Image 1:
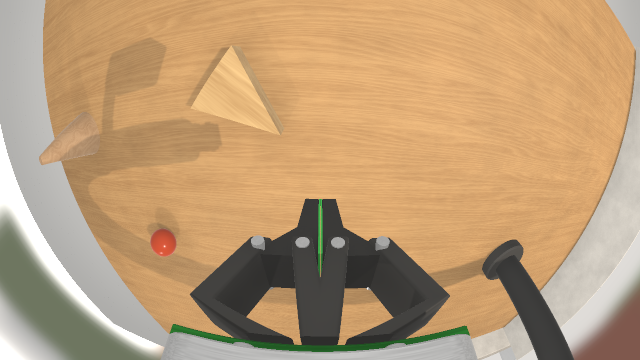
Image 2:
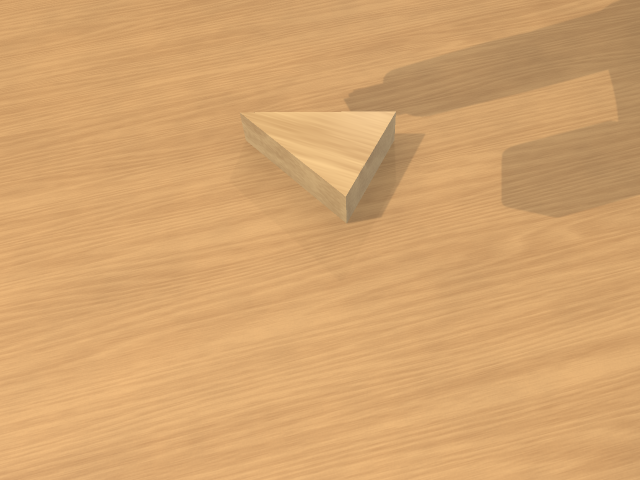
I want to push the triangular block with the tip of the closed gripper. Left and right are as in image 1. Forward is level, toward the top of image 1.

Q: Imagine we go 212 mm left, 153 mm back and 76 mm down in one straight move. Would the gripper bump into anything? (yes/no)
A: no
